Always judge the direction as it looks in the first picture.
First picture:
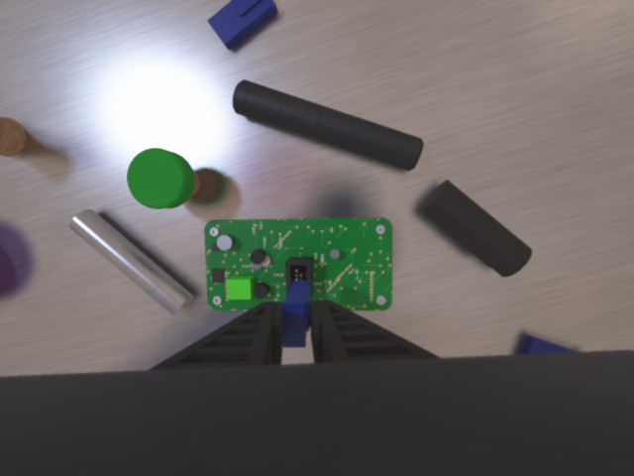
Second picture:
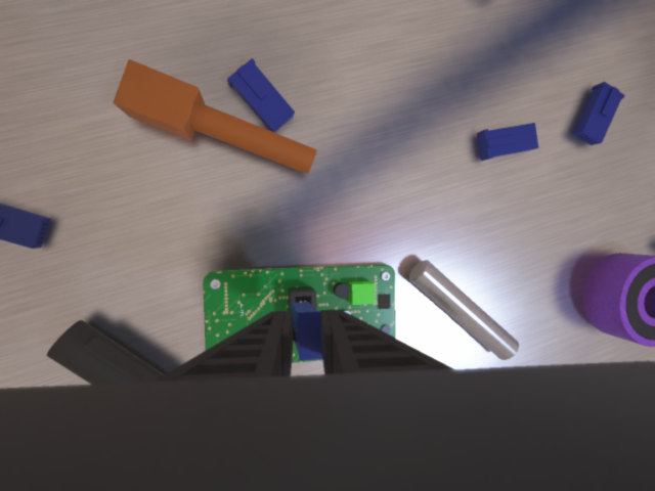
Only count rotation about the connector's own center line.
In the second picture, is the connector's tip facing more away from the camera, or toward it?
away
